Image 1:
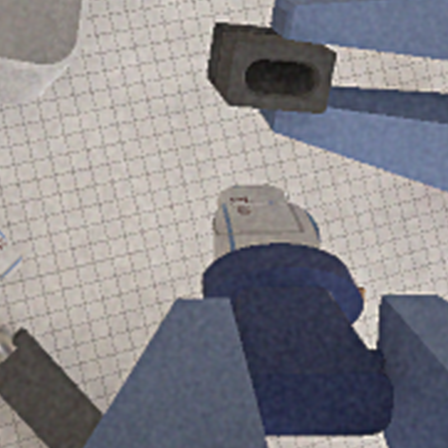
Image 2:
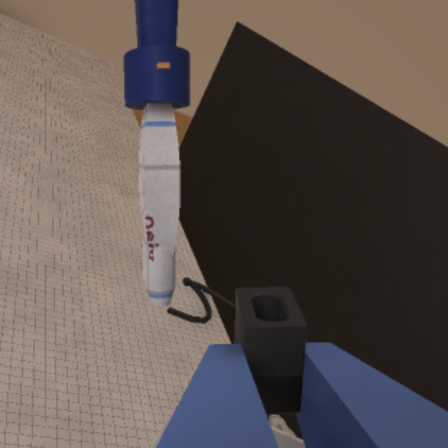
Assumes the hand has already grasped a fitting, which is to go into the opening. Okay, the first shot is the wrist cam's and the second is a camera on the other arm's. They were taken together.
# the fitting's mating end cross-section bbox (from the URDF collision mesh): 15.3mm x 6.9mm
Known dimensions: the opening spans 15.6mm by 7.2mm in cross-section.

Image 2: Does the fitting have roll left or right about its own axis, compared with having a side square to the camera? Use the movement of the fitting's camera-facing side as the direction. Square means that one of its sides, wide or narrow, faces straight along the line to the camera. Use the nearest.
right
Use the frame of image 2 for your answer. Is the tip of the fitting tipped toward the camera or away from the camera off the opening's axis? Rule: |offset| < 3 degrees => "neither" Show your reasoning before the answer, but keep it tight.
If it were straight, the fitting would be seen about 66° from end-on
It's seen about 74° from end-on
Its rear end leans 74 - 66 = 8° away from the camera, so its tip points toward the camera
=> toward
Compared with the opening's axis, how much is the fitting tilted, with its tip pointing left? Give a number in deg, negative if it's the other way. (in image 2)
+1
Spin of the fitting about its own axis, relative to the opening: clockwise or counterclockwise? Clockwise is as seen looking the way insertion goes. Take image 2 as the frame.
counterclockwise
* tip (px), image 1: x=250, y=194
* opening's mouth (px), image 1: x=281, y=78
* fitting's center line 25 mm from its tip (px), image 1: x=263, y=237
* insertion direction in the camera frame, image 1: [-0.11, -0.37, 0.92]
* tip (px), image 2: x=159, y=300
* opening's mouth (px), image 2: x=268, y=305
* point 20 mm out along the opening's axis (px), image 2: x=272, y=224
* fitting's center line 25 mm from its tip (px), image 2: x=157, y=195
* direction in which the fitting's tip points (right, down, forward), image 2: [0.00, 0.96, 0.26]
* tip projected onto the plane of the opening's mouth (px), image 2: x=159, y=303
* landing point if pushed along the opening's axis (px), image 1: x=249, y=193
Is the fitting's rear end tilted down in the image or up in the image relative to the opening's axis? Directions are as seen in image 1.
up
